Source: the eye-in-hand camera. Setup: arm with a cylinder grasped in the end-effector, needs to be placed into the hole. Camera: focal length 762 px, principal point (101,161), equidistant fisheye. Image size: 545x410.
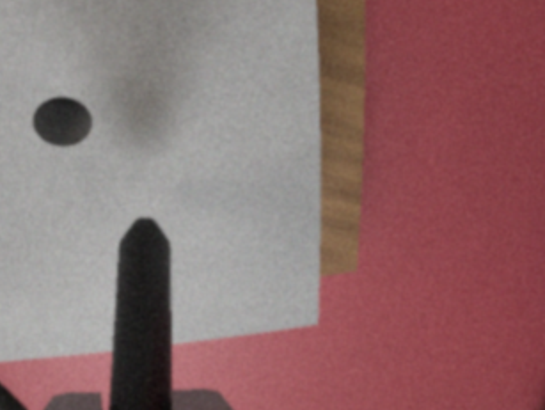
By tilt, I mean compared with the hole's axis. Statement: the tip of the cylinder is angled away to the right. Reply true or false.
true
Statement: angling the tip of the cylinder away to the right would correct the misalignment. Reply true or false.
false
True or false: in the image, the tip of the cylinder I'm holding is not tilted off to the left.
True
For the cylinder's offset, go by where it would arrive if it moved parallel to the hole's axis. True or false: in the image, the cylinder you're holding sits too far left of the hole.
False
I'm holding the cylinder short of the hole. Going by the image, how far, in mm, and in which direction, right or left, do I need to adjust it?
9.9 mm, left
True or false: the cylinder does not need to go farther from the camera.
True
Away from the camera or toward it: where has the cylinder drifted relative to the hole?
Away from it
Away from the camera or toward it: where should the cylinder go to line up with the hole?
Toward it
